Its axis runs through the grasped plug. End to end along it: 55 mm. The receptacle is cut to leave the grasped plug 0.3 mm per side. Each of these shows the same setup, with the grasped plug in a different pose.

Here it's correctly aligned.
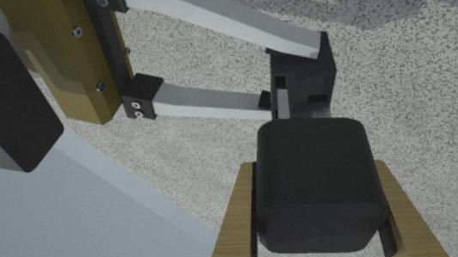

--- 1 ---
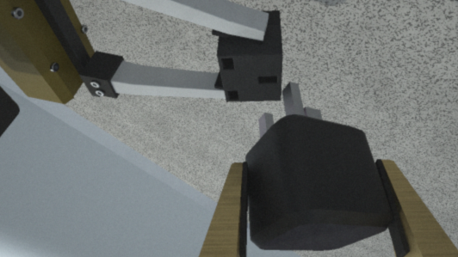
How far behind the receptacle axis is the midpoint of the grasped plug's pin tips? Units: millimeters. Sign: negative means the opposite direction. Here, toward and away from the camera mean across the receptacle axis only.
2.7
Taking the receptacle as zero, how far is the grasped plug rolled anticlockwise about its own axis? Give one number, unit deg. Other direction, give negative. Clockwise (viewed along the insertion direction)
-28
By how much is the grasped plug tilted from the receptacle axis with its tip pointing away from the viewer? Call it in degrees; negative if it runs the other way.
0
